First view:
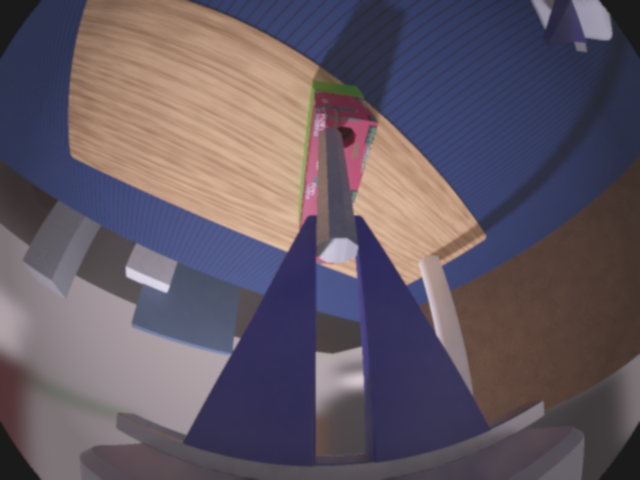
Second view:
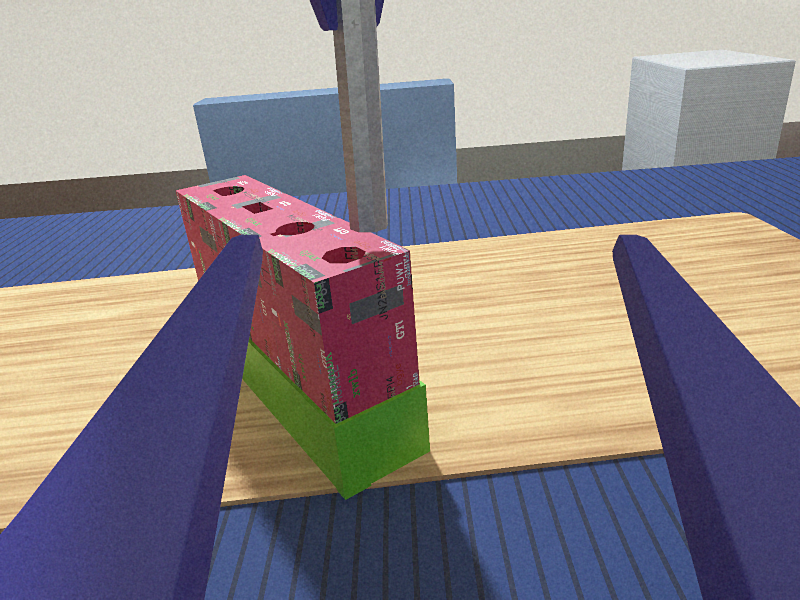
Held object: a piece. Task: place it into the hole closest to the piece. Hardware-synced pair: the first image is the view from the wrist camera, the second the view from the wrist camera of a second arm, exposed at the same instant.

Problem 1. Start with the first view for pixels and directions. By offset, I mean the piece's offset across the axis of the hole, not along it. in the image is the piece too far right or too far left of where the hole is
too far left
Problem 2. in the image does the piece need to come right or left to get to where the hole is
right
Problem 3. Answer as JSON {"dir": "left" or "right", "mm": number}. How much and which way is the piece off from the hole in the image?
{"dir": "left", "mm": 8.1}
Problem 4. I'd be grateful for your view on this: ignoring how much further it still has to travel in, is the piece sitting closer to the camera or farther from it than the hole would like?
closer
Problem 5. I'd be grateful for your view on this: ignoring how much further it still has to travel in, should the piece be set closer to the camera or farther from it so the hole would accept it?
farther
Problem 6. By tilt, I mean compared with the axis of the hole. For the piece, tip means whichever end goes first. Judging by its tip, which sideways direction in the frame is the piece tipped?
Right
